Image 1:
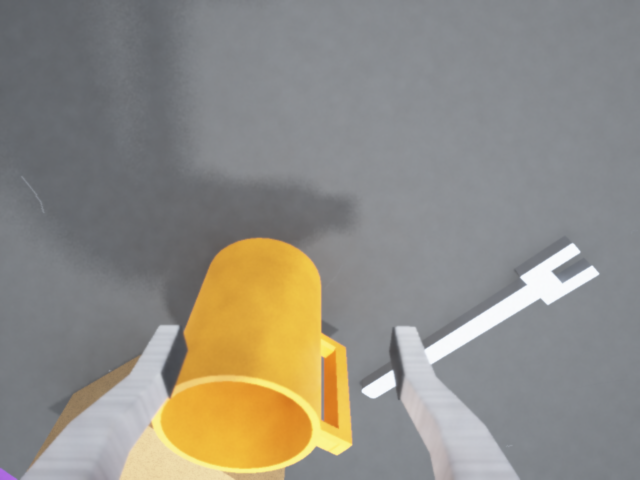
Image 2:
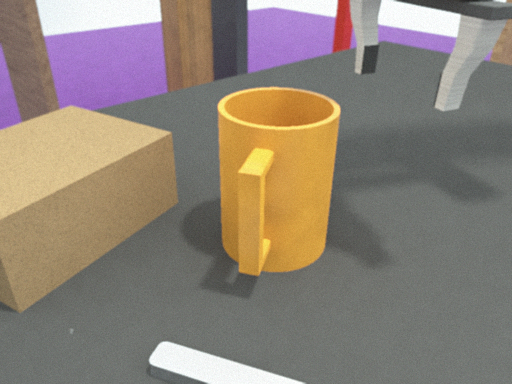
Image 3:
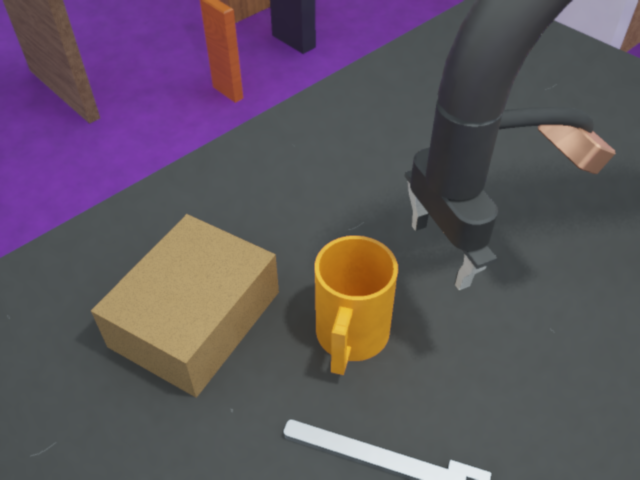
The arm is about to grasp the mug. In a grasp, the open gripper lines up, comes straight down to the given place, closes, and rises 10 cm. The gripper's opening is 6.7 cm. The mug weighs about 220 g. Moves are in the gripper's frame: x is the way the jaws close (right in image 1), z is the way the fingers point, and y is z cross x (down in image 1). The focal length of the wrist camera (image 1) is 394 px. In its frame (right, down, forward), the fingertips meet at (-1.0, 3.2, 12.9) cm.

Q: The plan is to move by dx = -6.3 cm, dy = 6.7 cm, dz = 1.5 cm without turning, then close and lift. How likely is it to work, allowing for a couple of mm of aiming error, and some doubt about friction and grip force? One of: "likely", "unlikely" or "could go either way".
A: could go either way

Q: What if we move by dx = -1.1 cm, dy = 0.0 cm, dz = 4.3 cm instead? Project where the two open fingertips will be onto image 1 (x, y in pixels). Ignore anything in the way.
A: (190, 259) and (350, 260)

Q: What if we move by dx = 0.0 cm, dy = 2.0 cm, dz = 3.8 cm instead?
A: (219, 304) and (373, 305)

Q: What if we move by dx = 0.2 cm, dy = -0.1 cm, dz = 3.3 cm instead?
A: (212, 273) and (382, 274)

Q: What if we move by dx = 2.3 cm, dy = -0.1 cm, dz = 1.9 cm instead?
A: (263, 298) and (446, 299)
